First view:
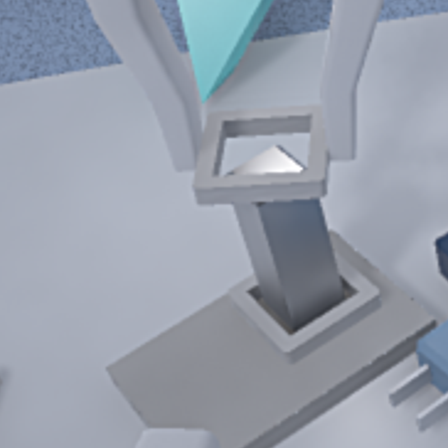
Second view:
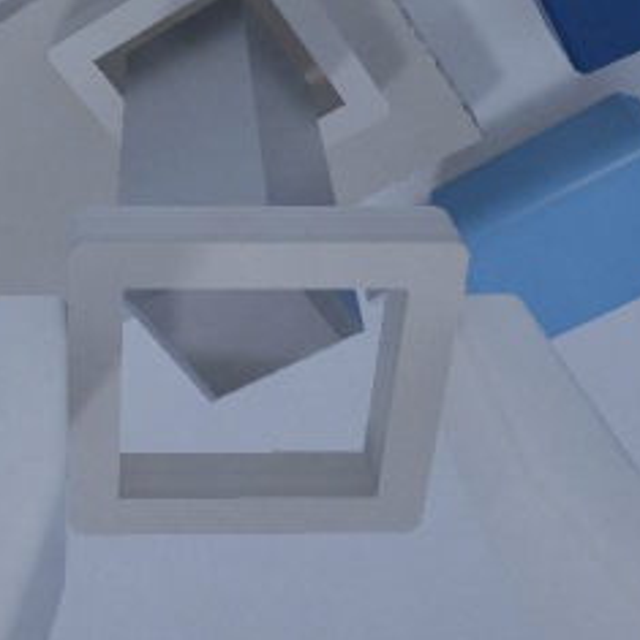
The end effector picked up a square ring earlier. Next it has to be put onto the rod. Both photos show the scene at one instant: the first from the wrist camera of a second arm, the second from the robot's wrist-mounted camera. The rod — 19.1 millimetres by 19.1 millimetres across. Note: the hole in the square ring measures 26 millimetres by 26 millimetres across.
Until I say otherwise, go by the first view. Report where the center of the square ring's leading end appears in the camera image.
[266, 162]
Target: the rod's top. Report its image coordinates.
[266, 169]
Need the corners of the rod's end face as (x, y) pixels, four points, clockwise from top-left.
[231, 170], [274, 145], [302, 169], [258, 195]
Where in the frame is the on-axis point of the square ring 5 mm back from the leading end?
[263, 147]
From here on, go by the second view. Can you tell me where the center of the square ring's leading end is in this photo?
[248, 355]
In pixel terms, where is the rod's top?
[239, 323]
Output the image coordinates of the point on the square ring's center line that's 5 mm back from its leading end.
[255, 390]
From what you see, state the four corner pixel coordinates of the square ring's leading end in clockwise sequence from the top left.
[68, 204], [451, 204], [404, 486], [69, 488]
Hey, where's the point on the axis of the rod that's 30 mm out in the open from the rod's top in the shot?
[260, 583]
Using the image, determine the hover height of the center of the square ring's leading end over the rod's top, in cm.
0.4 cm
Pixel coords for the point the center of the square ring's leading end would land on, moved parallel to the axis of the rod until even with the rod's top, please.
[246, 330]
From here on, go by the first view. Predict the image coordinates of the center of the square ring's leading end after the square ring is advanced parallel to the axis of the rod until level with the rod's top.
[269, 171]
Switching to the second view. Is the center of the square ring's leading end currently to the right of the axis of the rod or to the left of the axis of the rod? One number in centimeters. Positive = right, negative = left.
+0.1
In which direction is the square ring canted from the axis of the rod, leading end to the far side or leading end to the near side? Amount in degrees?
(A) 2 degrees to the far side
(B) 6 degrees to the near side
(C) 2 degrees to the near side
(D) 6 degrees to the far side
A
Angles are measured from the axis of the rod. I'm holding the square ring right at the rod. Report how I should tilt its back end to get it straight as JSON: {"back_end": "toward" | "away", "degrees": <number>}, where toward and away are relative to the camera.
{"back_end": "away", "degrees": 2}
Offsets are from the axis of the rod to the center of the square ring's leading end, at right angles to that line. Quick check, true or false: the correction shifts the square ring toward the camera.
True
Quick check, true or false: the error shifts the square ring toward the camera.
False
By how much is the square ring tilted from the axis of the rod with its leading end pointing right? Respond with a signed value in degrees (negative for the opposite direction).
-4
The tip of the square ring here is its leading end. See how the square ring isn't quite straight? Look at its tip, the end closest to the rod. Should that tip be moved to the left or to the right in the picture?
Right
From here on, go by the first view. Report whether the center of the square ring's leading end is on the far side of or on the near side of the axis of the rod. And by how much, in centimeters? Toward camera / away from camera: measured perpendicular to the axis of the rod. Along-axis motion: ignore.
Near side, 0.1 cm
